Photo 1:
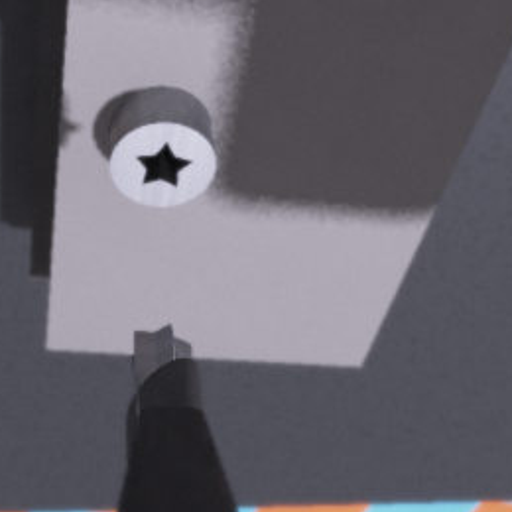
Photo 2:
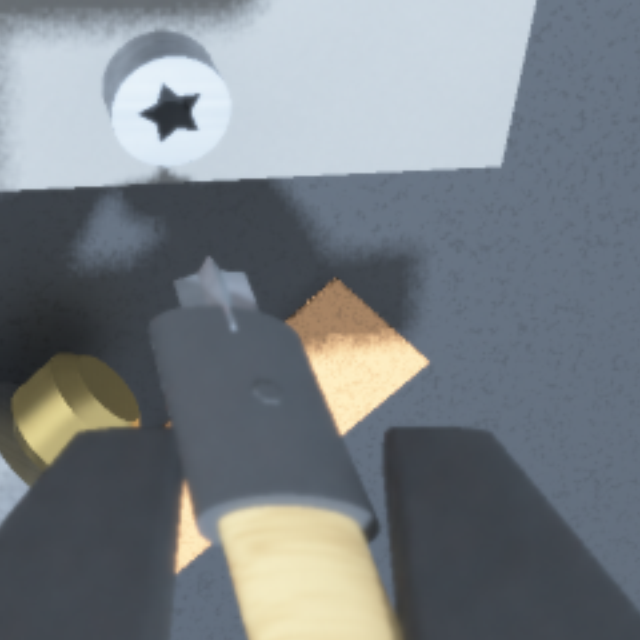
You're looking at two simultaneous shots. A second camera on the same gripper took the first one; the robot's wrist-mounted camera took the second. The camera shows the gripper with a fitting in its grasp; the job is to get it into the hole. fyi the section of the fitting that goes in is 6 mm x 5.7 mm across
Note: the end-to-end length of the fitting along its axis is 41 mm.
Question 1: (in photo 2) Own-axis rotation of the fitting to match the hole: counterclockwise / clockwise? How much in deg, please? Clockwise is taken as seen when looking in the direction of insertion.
counterclockwise, 14 degrees
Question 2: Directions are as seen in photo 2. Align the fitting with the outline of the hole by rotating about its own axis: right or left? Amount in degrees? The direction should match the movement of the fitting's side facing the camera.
left, 14 degrees
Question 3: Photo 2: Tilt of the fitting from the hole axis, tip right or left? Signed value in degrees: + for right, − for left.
+1
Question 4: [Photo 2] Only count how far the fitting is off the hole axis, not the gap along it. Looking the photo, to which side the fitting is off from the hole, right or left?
Left
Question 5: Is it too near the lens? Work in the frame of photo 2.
No
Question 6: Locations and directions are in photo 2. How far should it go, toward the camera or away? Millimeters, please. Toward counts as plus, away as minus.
+1.0 mm
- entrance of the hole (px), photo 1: (163, 166)
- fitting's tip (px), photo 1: (159, 342)
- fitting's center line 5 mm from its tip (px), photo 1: (161, 382)
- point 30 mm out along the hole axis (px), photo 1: (175, 359)
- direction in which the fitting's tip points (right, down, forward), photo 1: [-0.05, -0.75, 0.66]
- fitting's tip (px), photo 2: (209, 285)
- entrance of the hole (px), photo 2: (172, 112)
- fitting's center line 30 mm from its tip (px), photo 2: (298, 550)
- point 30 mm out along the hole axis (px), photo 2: (237, 265)
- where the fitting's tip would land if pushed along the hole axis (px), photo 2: (150, 130)
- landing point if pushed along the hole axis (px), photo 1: (149, 150)
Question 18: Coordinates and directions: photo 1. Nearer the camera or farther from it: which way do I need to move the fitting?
Farther from it.
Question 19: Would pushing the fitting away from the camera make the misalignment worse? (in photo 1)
No
